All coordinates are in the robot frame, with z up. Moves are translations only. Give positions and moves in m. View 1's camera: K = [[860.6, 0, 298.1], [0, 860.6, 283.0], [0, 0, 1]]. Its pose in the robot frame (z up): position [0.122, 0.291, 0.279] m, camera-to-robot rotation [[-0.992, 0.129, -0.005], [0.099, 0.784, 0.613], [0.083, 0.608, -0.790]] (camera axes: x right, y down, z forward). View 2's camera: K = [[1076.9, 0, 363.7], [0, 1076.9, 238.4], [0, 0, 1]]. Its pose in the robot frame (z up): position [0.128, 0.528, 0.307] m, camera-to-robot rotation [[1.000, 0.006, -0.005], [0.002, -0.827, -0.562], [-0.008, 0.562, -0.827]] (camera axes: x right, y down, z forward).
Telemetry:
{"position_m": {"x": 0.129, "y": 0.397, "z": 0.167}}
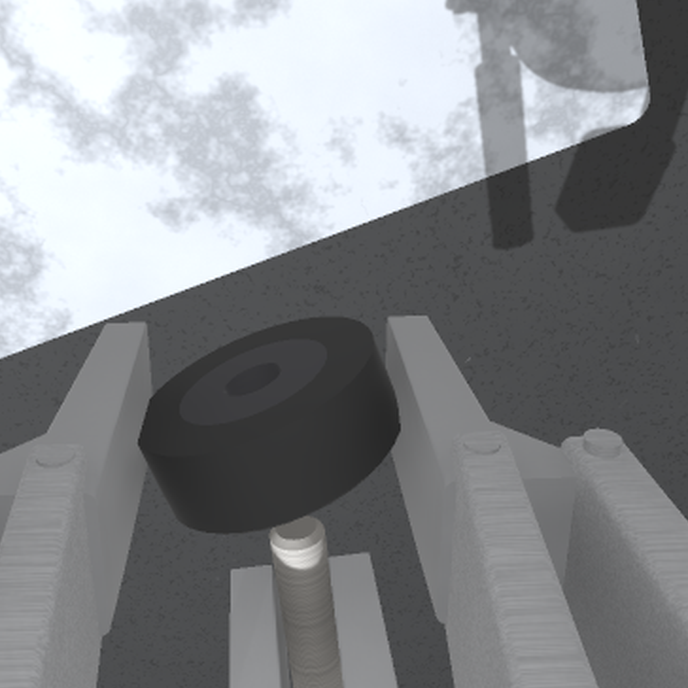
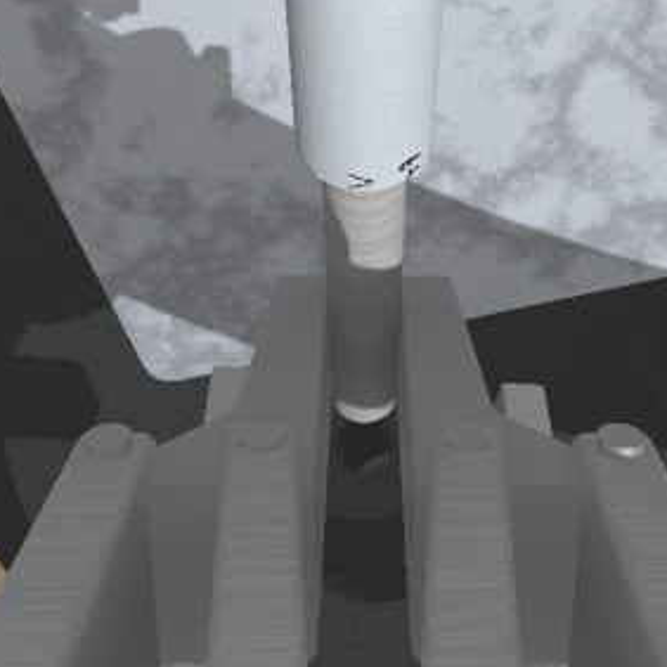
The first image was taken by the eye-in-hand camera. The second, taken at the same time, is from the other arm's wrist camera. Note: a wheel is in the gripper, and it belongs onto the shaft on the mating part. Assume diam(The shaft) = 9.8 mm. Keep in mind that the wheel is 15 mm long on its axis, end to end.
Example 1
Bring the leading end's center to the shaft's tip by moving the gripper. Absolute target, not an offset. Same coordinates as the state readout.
{"x": 0.129, "y": 0.411, "z": 0.171}
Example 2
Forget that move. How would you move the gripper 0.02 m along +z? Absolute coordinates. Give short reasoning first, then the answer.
Now at {"x": 0.129, "y": 0.397, "z": 0.167}
Move by {"x": 0.000, "y": 0.000, "z": 0.020}
x: 0.129 + 0.000 = 0.129
y: 0.397 + 0.000 = 0.397
z: 0.167 + 0.020 = 0.187
So: {"x": 0.129, "y": 0.397, "z": 0.187}
